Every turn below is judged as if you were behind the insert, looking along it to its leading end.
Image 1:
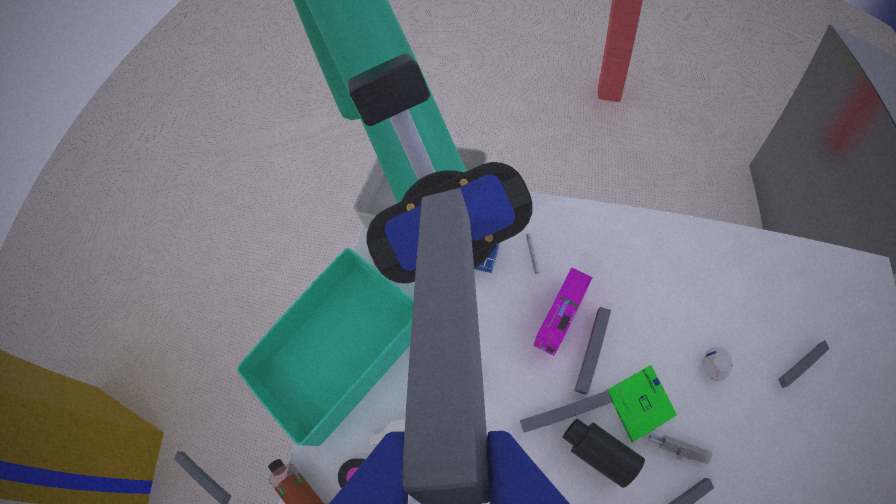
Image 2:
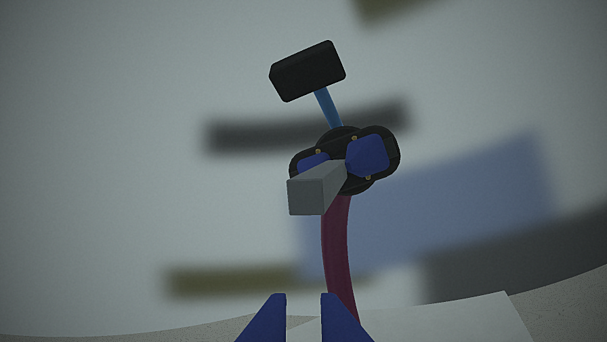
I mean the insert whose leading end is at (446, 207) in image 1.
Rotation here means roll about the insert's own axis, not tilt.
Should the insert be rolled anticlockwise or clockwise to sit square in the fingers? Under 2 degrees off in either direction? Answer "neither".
Clockwise
